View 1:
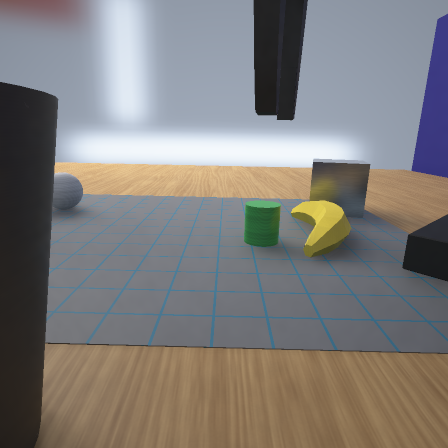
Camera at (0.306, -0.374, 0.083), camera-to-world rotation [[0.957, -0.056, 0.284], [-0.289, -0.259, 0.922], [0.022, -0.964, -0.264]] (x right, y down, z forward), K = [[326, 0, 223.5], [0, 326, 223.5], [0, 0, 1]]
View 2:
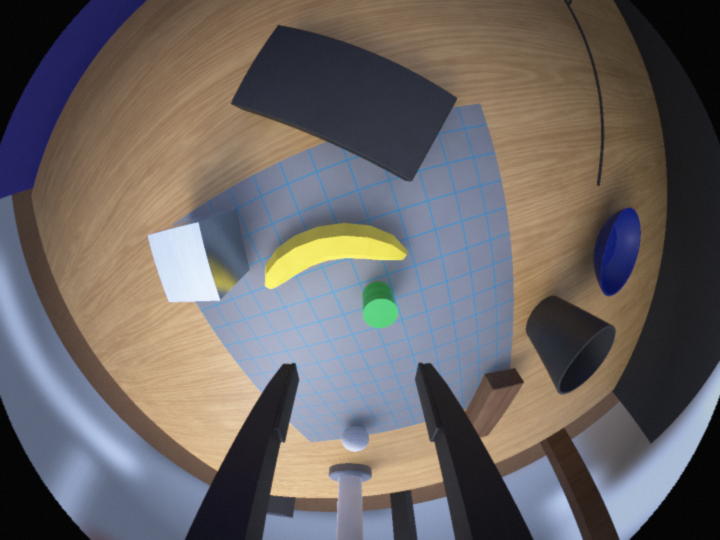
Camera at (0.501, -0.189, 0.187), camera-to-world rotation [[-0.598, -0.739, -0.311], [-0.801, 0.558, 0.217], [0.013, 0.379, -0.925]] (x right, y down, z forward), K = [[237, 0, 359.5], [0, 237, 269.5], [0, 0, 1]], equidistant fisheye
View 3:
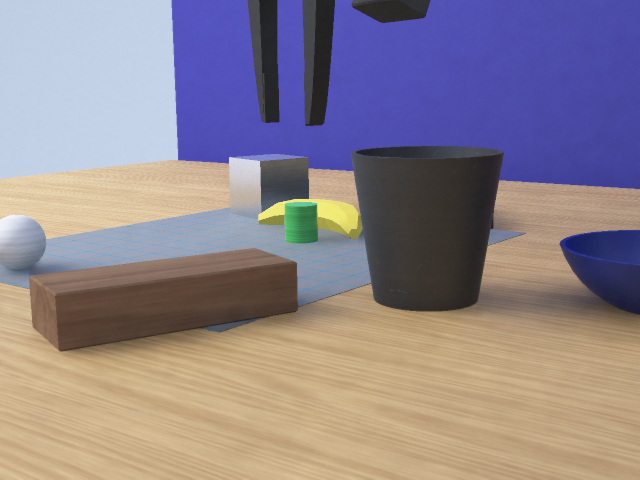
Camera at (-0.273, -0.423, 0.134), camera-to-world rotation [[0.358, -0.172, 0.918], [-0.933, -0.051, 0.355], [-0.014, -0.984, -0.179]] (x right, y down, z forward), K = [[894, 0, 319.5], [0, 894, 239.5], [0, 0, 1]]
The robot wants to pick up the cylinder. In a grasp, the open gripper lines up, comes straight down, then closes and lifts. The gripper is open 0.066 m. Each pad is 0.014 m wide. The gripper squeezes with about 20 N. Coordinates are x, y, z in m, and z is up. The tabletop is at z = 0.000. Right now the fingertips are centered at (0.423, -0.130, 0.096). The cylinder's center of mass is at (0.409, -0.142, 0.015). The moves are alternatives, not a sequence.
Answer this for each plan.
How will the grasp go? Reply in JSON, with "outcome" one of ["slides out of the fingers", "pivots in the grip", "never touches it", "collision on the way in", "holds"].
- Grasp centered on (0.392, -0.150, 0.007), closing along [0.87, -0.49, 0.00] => {"outcome": "slides out of the fingers"}
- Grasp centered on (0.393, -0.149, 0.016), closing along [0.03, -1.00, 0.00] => {"outcome": "slides out of the fingers"}
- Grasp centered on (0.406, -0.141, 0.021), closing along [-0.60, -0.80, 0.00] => {"outcome": "holds"}
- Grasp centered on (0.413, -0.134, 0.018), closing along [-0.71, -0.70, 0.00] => {"outcome": "holds"}
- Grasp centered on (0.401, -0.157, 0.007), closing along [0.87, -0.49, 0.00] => {"outcome": "collision on the way in"}
